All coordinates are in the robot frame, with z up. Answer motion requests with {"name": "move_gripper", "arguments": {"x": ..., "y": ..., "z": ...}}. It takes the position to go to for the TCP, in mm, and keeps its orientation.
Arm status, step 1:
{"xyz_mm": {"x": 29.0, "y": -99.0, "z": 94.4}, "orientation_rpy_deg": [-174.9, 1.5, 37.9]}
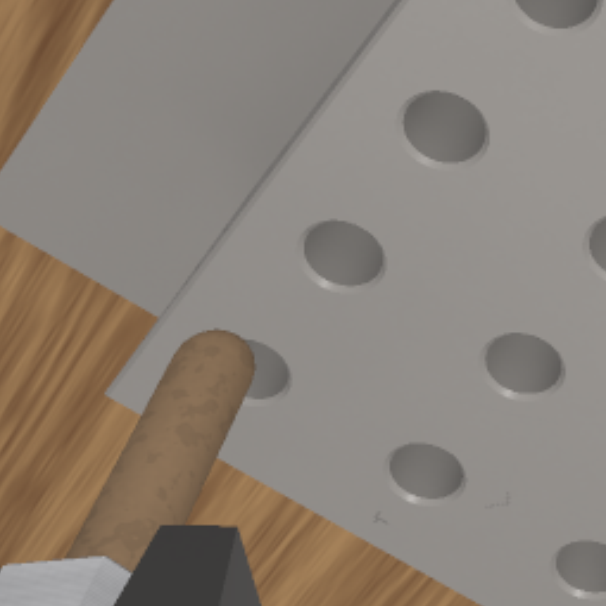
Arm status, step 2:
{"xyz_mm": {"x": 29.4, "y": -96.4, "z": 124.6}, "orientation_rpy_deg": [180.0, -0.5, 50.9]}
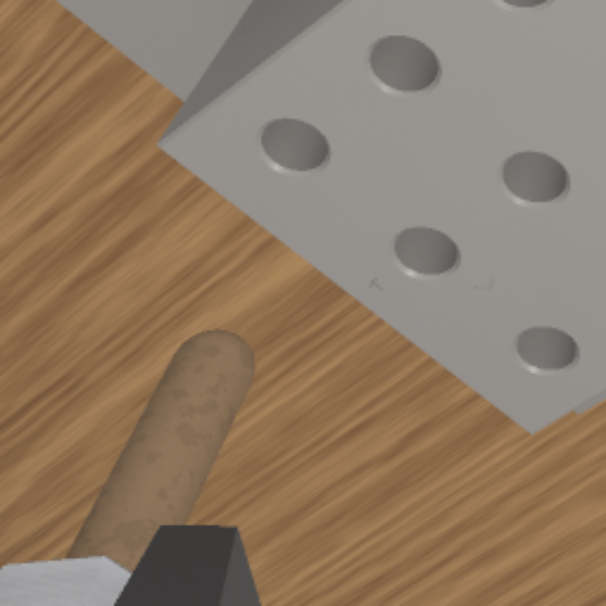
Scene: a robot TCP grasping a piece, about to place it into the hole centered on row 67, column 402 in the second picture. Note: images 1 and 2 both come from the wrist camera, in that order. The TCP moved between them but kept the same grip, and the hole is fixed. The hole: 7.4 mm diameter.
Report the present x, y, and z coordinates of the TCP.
{"x": 29.4, "y": -96.4, "z": 124.6}
